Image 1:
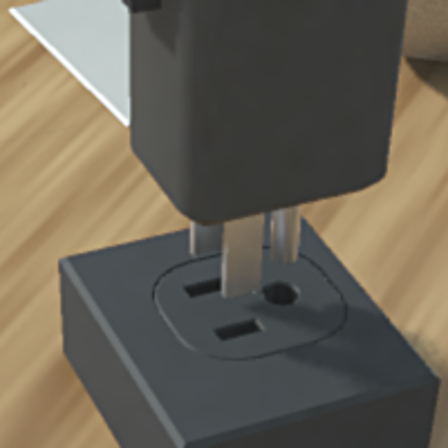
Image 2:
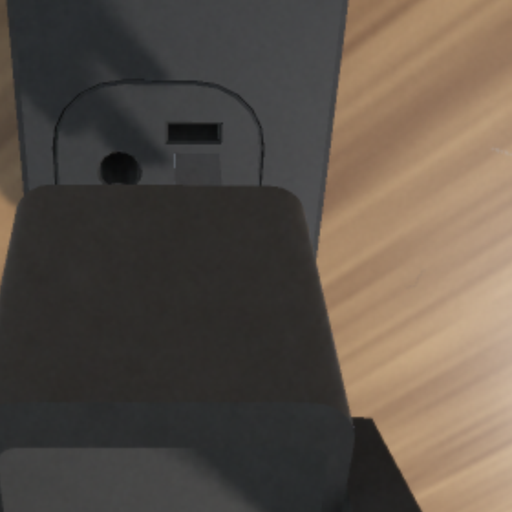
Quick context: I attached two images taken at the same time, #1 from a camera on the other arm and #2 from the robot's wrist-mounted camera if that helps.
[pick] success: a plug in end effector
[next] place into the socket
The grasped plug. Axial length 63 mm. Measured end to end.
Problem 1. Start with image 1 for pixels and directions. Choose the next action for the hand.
It's lined up and straight, so push it straight in.
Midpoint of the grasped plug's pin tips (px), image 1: (252, 265)
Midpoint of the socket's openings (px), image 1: (250, 301)
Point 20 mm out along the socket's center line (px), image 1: (255, 201)
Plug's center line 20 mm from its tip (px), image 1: (257, 161)
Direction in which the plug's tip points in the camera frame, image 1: [-0.05, 0.70, 0.71]
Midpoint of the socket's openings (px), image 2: (158, 171)
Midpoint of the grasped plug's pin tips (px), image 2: (159, 195)
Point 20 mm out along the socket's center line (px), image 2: (159, 243)
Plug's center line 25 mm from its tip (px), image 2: (160, 297)
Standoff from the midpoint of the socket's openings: 7 mm
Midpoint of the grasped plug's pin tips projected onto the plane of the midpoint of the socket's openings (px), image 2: (159, 170)
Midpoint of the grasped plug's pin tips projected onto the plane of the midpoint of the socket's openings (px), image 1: (249, 301)
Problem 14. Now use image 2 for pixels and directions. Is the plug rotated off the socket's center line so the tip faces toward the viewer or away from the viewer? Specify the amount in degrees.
0.4 degrees toward
